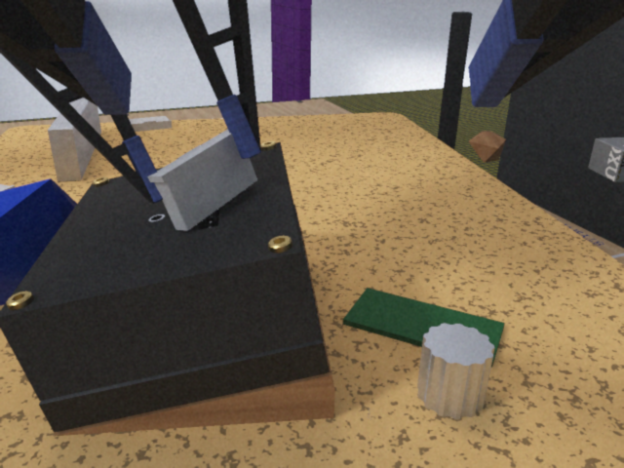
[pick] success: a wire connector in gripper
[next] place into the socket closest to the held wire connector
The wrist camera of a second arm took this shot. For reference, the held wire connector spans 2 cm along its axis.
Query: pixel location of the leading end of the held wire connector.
(219,204)
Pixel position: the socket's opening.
(211,206)
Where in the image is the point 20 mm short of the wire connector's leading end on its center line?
(197,151)
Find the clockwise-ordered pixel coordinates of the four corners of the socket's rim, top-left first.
(205,189), (222,185), (218,225), (197,230)
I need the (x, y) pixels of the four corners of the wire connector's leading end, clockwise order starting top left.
(175,230), (245,180), (258,180), (188,231)
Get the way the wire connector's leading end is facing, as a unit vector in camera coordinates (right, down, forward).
[0.30, 0.86, 0.42]
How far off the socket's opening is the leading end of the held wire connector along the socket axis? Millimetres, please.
1.9 mm
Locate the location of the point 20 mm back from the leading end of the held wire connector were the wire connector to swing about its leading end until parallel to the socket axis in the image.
(203,150)
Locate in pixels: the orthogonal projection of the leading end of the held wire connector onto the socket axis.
(209,201)
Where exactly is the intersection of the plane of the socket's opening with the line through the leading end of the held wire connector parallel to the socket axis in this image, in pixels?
(220,209)
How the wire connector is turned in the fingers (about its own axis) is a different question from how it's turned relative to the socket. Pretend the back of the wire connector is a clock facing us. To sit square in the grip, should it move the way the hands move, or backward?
It should move the way the hands move, 24°.
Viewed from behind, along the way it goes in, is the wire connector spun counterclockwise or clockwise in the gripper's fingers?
counterclockwise
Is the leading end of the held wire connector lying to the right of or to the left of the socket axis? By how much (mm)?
right, 2.9 mm
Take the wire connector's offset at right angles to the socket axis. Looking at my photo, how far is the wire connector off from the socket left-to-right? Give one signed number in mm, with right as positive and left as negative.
+2.9 mm
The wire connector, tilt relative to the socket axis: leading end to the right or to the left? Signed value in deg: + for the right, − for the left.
6
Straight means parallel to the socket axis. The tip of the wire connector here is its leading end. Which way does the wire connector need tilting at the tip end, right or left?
Left
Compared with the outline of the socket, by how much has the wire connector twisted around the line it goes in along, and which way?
Clockwise, 42°.
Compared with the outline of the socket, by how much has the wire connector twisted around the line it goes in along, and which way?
Clockwise, 42°.
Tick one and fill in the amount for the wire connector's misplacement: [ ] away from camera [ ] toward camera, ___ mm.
Toward camera, 5.1 mm
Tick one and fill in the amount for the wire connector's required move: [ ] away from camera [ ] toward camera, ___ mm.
Away from camera, 5.1 mm
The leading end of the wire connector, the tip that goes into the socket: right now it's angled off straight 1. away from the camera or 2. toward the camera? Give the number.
2
